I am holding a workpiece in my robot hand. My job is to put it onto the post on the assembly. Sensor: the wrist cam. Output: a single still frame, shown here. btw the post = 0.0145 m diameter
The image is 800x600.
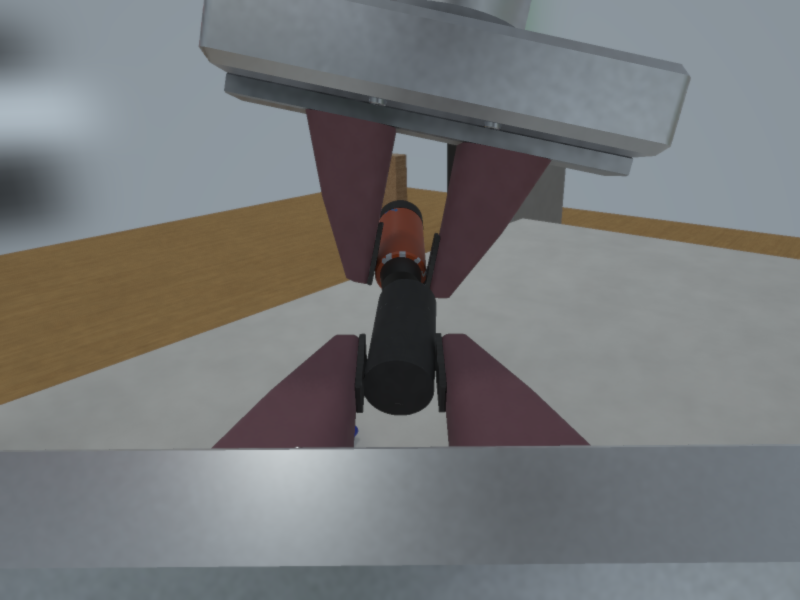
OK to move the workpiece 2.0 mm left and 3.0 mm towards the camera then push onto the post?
Not yet. That move goes the wrong way. Tilt the workpiece's back end 4° right, pivoting on its leading end. Shift the workpiece 2.0 mm left and 3.0 mm away from the camera. Then slide it straight on.
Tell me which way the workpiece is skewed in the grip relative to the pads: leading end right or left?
Right
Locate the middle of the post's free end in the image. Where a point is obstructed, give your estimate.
[401, 297]
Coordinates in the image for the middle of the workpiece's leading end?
[407, 303]
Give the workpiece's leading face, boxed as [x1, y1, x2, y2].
[378, 278, 436, 327]
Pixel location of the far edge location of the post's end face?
[401, 302]
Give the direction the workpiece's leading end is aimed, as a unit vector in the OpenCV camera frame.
[0.07, -0.53, 0.85]
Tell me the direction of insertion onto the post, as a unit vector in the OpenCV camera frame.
[-0.01, -0.55, 0.84]
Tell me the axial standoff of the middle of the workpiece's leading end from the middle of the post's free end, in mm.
8.4
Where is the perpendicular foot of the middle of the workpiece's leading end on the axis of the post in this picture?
[401, 312]
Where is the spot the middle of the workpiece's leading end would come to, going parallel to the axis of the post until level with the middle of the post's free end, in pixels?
[406, 289]
